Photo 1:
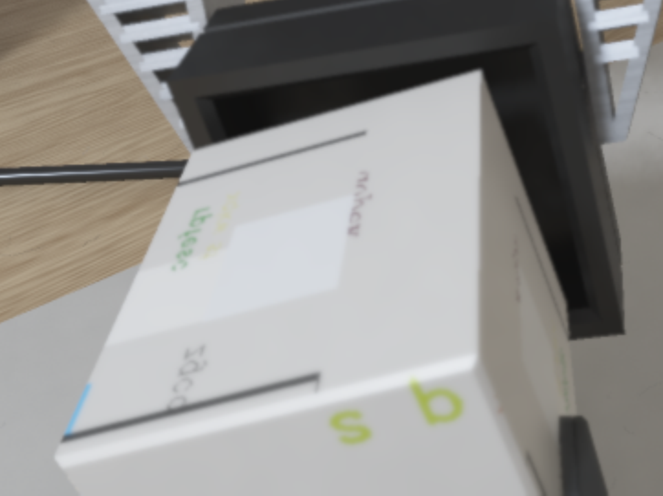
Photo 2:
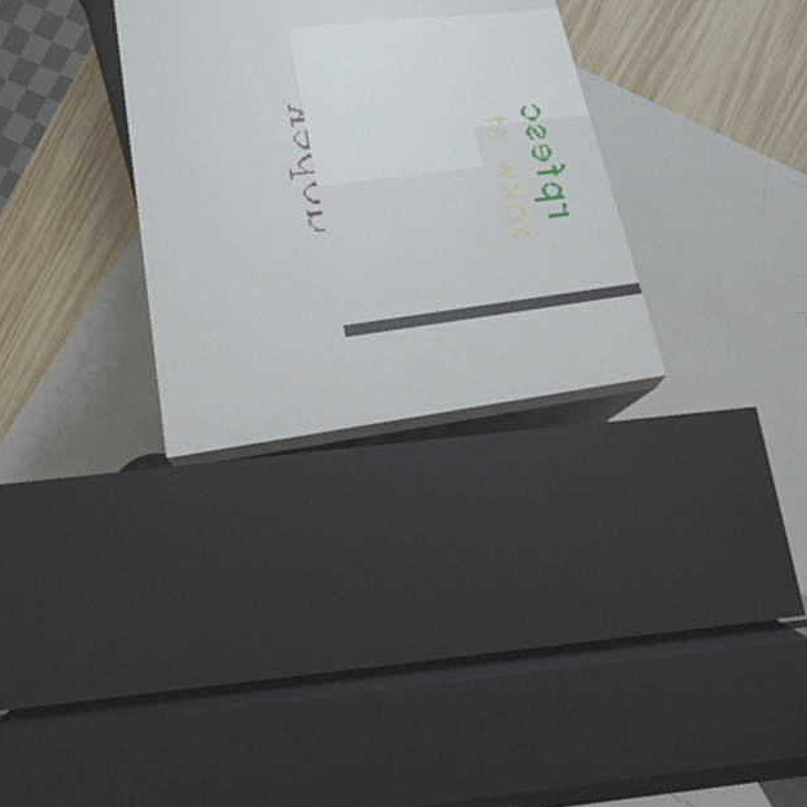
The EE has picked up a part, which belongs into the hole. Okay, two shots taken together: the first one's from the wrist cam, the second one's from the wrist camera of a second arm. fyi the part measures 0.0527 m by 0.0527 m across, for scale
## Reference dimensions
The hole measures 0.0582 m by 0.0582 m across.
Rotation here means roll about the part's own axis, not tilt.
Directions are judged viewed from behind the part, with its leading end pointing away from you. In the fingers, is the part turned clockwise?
no

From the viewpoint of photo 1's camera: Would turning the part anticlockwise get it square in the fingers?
no

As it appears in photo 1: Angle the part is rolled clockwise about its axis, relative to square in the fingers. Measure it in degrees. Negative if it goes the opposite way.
-16

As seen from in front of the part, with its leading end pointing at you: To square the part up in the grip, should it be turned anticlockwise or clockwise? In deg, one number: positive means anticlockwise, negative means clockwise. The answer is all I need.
16
